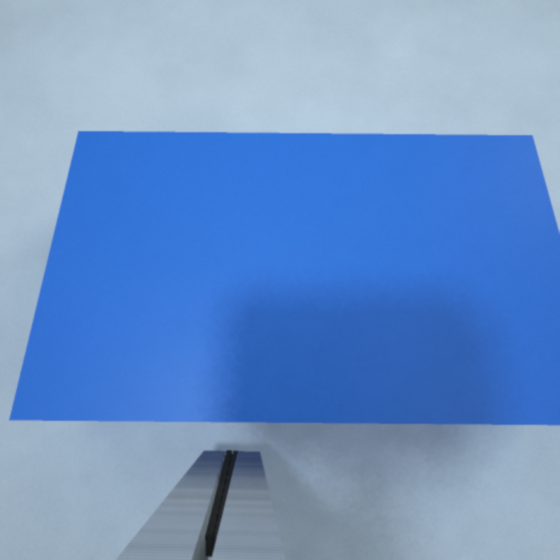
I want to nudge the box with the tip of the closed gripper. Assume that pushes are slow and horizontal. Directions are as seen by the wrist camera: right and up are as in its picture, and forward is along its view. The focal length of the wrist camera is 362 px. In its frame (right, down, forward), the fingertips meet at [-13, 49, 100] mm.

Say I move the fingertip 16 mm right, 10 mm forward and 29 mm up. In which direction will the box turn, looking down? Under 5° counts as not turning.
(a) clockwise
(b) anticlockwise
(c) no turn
c
